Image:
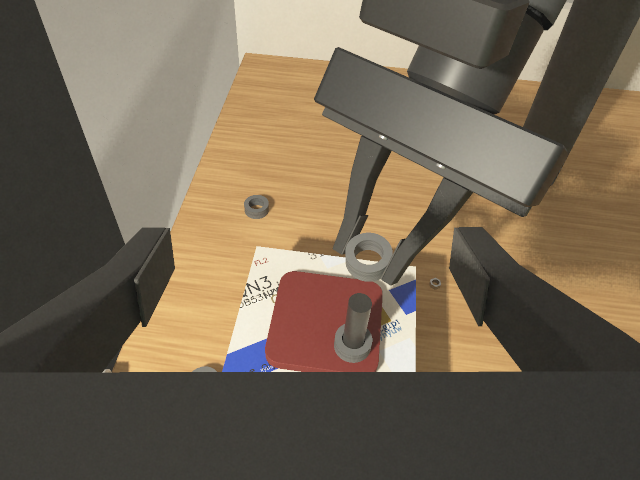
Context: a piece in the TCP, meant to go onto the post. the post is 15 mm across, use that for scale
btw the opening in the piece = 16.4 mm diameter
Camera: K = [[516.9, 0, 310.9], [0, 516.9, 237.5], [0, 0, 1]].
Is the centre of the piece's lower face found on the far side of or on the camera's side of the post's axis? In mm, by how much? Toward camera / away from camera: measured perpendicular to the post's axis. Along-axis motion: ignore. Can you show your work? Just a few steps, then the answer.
Bottom at (368, 261), post at (360, 302)
Gap along the axis ≈ 40.9 mm
Pushed straight on, it lands at (360, 301)
Its miss has a component of 1.0 px away from the camera
Scale that way ≈ 1.31 px/mm
Offset = 1.0 / 1.31 = 0.8 mm
=> Far side, 0.8 mm
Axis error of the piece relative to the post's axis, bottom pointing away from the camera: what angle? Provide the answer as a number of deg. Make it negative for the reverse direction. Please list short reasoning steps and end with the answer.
If it were straight, the piece would be seen about 39° from end-on
It's seen about 31° from end-on
Its upper end leans 39 - 31 = 8° towards the camera, so its bottom points away from the camera
=> +8
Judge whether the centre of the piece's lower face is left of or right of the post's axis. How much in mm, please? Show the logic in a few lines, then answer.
Bottom at (368, 261), post at (360, 302)
Gap along the axis ≈ 40.9 mm
Pushed straight on, it lands at (360, 301)
Its miss has a component of 0.6 px right
Scale that way ≈ 1.59 px/mm
Offset = 0.6 / 1.59 = 0.4 mm
=> Right, 0.4 mm
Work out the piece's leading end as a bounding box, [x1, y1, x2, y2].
[345, 242, 391, 281]
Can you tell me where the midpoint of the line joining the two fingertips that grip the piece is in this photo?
(364, 265)
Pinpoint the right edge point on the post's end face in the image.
(371, 305)
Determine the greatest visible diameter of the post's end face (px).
24 px
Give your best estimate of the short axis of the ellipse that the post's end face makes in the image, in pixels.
19 px
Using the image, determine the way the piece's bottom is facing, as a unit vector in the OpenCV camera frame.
[0.07, 0.56, 0.83]
